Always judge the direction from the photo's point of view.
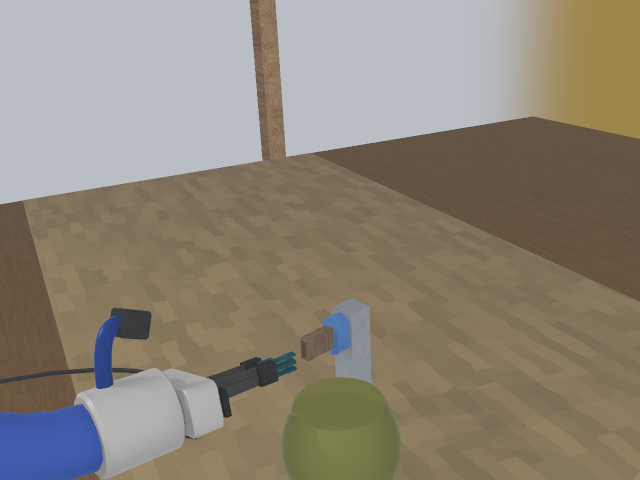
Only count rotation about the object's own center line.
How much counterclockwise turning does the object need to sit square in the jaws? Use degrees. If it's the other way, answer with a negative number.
+15
